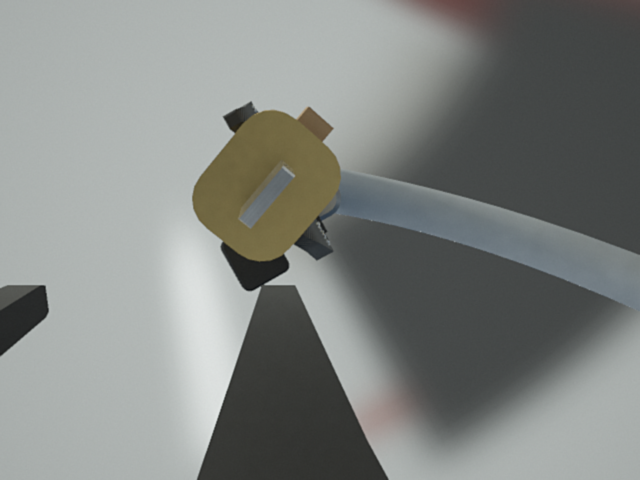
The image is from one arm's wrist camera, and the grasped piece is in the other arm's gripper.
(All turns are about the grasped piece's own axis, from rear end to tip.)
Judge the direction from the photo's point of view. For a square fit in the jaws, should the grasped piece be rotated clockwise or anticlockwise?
Clockwise
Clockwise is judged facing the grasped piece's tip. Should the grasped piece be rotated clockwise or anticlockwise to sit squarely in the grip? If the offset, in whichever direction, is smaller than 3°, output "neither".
Clockwise
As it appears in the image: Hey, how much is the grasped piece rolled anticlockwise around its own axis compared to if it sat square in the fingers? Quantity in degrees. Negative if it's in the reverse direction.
20.8
